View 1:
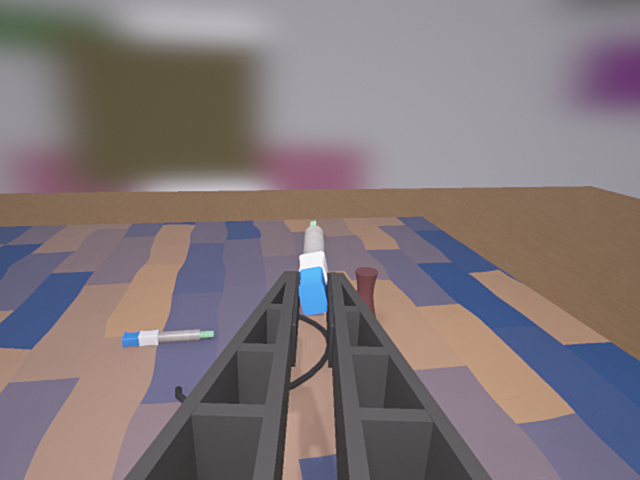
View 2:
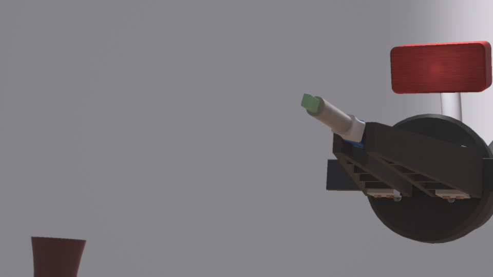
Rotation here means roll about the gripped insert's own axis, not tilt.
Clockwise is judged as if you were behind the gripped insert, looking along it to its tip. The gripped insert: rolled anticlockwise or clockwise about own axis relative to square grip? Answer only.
anticlockwise
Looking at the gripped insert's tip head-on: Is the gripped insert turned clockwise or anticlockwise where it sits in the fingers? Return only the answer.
clockwise
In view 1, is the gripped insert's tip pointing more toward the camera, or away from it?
away
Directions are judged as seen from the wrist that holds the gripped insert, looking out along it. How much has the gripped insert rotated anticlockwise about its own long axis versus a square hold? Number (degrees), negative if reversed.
13
